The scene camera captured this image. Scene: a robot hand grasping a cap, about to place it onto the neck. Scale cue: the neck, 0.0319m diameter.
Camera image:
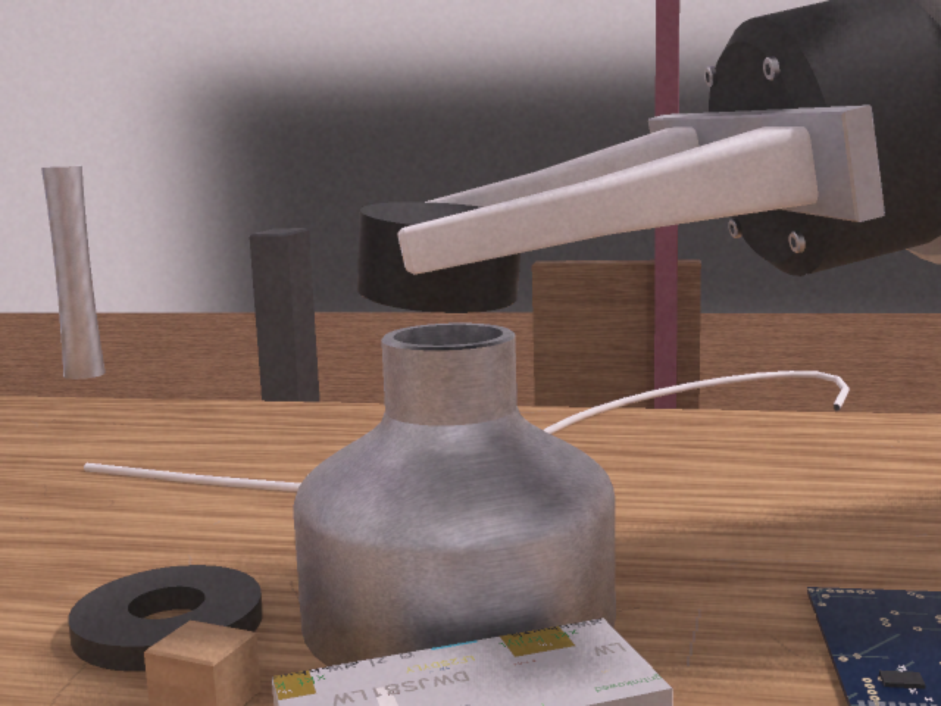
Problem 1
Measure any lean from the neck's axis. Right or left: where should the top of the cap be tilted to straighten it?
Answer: left
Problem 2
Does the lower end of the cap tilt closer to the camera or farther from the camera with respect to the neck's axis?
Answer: Farther
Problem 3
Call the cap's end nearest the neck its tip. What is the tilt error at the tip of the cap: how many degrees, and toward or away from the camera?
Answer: 4° away from the camera
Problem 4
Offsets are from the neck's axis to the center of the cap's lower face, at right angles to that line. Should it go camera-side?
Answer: No.
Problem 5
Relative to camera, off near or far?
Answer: Near
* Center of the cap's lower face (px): (437, 293)
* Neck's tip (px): (448, 334)
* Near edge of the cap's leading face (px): (437, 312)
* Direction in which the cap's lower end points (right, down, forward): [-0.06, 0.96, 0.27]
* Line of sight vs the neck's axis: 79°
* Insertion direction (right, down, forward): [0.03, 0.98, 0.20]
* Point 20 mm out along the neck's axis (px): (445, 250)
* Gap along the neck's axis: 0.0107 m
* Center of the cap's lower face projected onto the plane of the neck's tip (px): (439, 339)
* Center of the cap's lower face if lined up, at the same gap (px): (446, 289)
